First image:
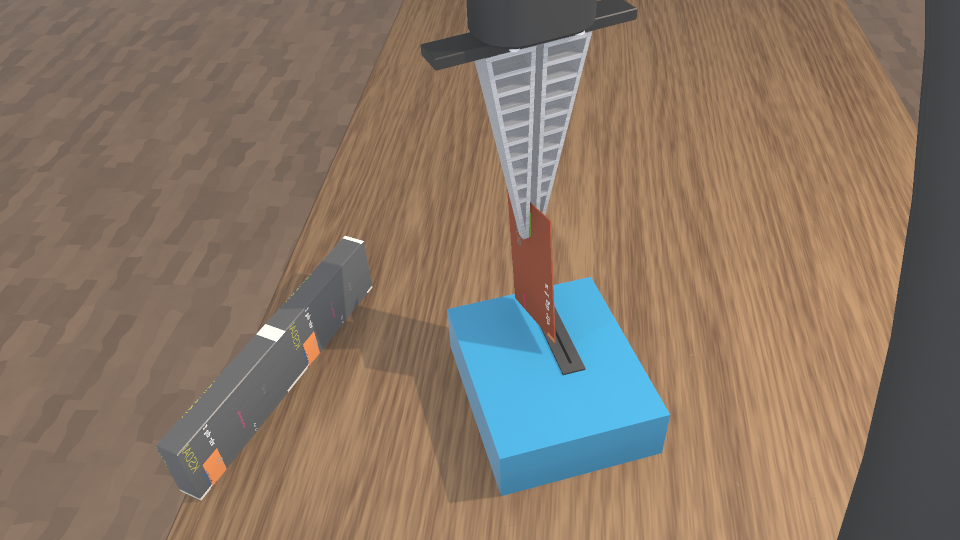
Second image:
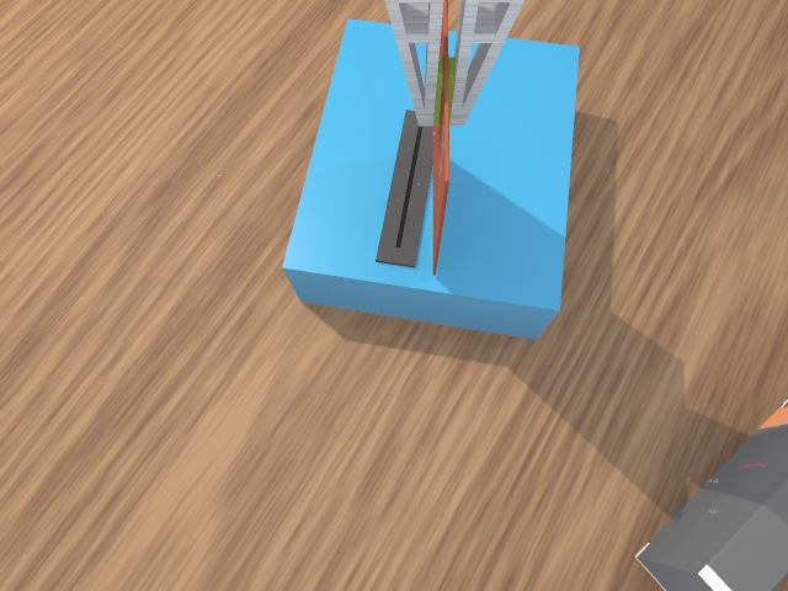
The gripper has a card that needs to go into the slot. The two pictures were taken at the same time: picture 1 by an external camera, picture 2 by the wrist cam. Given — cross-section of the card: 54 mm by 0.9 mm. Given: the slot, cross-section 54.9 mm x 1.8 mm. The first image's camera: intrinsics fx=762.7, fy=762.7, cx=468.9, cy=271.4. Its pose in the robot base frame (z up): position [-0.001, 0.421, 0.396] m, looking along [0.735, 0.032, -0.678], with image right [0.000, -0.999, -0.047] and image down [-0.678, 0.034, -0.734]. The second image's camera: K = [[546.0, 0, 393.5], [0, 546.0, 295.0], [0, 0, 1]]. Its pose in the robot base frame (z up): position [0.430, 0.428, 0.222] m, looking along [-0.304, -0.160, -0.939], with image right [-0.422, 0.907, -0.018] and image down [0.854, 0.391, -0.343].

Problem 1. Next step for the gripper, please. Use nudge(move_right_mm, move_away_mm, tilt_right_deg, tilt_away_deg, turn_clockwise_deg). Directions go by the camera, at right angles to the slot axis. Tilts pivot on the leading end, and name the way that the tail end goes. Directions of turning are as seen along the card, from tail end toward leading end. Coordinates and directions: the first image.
nudge(13.3, -5.6, 3, -9, 9)
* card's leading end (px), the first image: (534, 319)
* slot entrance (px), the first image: (555, 331)
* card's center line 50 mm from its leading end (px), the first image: (530, 253)
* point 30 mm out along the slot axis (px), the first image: (556, 297)
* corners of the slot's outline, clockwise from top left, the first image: (540, 303), (542, 302), (571, 362), (569, 363)
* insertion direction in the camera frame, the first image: [0.05, 0.73, 0.68]
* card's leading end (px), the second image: (434, 204)
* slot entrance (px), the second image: (410, 183)
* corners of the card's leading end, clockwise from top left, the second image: (432, 139), (435, 139), (435, 271), (433, 271)
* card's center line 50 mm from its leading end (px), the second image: (439, 140)
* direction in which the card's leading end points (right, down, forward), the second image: [0.04, 0.19, 0.98]
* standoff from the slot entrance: 4.4 mm
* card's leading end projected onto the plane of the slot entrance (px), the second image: (433, 209)
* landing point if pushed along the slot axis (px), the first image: (534, 324)
